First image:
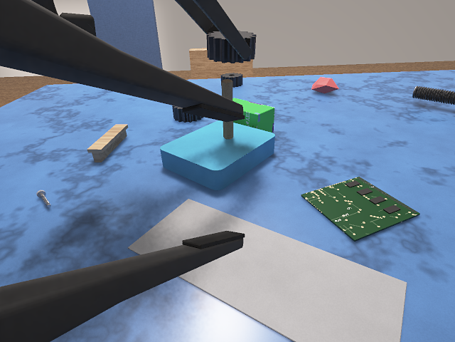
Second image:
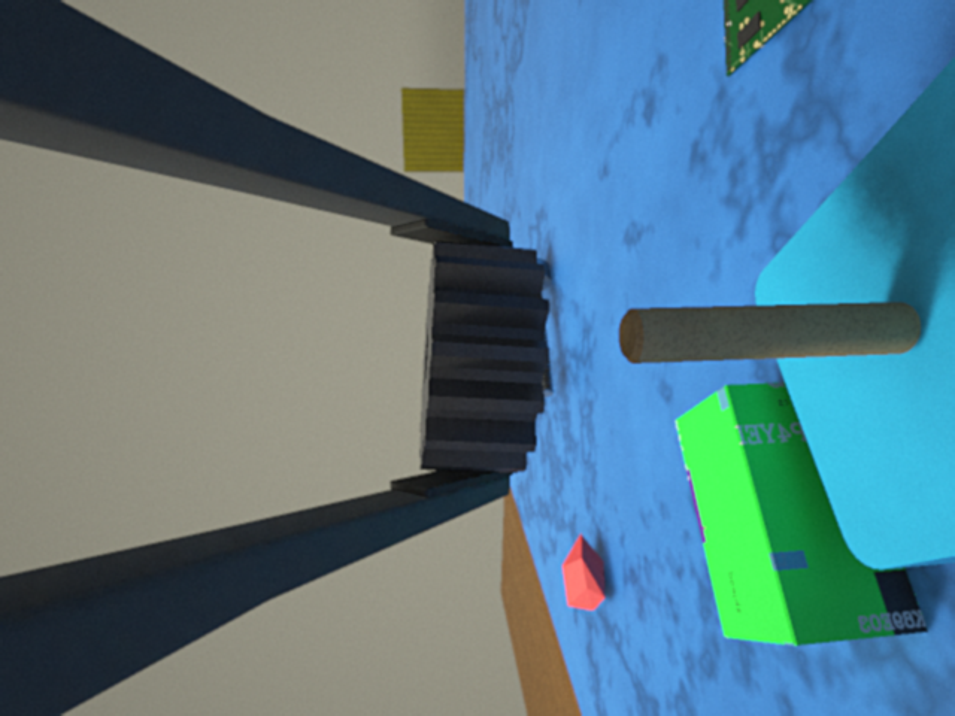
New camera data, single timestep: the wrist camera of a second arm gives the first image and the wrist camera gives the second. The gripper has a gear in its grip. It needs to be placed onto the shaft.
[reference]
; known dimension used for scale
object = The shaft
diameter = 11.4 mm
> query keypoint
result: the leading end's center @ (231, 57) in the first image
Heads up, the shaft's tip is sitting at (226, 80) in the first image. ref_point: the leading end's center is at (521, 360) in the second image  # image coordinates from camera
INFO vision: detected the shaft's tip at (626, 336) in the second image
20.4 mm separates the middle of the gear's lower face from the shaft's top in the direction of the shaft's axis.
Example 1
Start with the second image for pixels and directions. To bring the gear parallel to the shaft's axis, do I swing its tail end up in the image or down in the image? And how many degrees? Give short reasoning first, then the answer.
Leading end at (521, 360)
20 mm back along its center line: (426, 355)
If it were straight, that would be at (426, 364)
The difference has a component of 8.9 px up in the image
At about 4.83 px/mm, that's 8.9 / 4.83 = 1.8 mm
Its tail end leans asin(1.8 / 20) = 5° that way, so its leading end points down in the image
Answer: 5° down
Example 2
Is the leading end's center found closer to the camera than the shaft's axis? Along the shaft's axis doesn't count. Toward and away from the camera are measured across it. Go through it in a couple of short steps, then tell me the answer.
The second image: leading end at (521, 360), shaft at (626, 336)
The first image: leading end at (231, 57), shaft at (226, 80)
Let g be the gap along the axis, d the offset away from the second image's camera, and s the offset downward in the second image
s ≈ 4.4 mm
In the second image it looks 21.5 mm out along the axis: 0.93 g + 0.37 d - 0.01 s = 21.5
In the first image it looks 4.6 mm across the axis (right is positive): 0.92 d - 0.38 s = 4.6
Solving: g = 20.5 mm, d = 6.8 mm
Answer: no
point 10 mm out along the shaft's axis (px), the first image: (226, 69)
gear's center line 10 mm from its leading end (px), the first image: (231, 46)
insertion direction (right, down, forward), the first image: [0.03, 0.85, 0.52]
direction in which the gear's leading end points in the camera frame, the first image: [-0.01, 0.80, 0.59]
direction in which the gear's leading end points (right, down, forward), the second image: [0.99, 0.06, 0.12]
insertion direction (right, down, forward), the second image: [0.99, -0.03, 0.12]
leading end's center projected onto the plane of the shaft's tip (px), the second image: (614, 357)
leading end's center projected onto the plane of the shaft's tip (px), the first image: (231, 78)
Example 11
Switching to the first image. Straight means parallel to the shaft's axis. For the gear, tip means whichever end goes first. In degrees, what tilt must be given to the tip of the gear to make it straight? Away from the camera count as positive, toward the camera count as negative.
-5°
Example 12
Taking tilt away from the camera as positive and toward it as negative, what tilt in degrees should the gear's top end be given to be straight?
+5°
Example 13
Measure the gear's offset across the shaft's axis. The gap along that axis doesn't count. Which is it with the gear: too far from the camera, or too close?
Too far from the camera, 6.7 mm.
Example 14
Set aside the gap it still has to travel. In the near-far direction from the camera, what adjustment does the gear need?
Move it nearer the camera.
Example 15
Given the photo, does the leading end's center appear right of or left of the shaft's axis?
right
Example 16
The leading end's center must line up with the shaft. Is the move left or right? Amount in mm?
4.6 mm left
